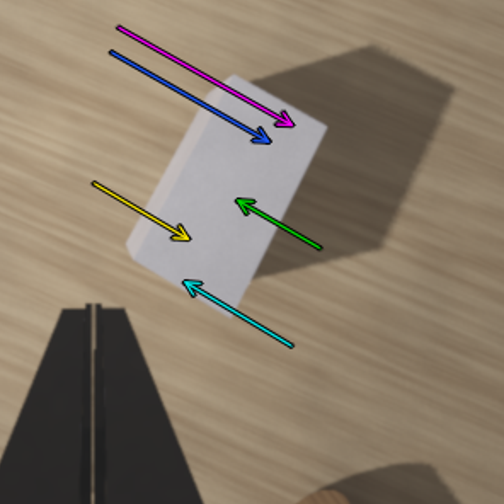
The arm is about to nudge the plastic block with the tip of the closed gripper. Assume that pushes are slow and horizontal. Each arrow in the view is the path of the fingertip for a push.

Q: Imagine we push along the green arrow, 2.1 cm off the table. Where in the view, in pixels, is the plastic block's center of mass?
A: [218, 190]

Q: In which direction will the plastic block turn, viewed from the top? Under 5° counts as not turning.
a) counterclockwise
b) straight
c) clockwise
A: b
